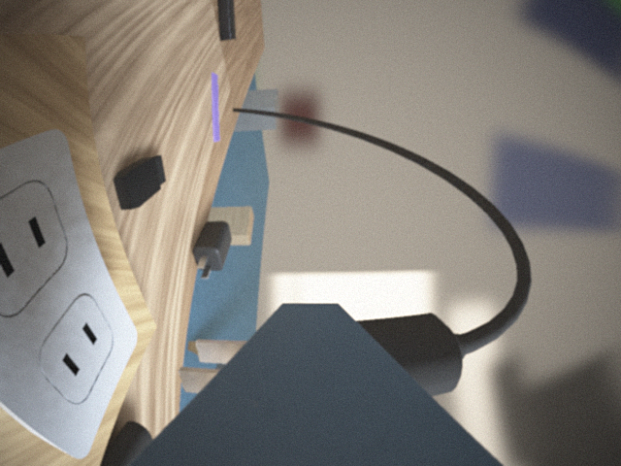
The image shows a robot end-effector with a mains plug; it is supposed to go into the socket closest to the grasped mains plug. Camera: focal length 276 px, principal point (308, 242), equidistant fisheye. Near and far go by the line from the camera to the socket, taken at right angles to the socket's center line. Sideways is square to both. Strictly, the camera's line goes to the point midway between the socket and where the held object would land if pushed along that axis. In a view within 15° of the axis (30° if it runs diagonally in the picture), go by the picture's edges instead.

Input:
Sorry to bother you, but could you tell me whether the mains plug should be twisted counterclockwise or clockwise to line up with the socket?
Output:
Counterclockwise

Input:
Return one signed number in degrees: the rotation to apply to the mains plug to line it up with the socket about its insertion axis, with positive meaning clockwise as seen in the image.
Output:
-20

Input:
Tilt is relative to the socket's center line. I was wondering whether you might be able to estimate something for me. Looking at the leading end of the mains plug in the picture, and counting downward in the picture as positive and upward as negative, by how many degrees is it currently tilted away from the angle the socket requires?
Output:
+2°

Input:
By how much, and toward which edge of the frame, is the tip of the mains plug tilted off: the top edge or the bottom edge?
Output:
2° toward the bottom edge

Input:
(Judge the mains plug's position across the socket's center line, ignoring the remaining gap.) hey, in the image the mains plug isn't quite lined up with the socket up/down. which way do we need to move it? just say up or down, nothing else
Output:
down

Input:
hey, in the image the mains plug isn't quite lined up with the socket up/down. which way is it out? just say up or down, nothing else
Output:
up
